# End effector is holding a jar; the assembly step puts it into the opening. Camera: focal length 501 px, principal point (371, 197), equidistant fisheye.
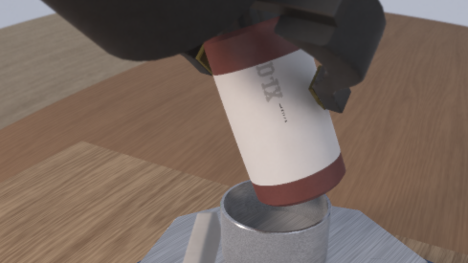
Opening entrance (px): (276, 202)
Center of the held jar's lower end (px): (302, 185)
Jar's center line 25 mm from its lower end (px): (284, 133)
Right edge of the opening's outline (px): (328, 205)
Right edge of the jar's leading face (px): (342, 174)
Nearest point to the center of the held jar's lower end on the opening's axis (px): (276, 180)
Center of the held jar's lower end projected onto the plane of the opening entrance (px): (301, 208)
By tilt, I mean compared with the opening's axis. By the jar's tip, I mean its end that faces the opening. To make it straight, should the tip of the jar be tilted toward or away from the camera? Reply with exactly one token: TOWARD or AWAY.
AWAY
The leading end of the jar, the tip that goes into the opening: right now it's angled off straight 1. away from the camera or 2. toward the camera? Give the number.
2
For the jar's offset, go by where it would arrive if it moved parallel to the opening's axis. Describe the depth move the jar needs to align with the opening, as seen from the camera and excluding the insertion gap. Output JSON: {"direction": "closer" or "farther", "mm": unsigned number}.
{"direction": "farther", "mm": 3.9}
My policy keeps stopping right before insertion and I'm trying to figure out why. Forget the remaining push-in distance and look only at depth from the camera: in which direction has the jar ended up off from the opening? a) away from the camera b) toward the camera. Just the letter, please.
b
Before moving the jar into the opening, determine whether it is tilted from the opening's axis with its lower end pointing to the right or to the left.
Right
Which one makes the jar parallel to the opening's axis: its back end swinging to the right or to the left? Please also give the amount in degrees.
Right, 21°
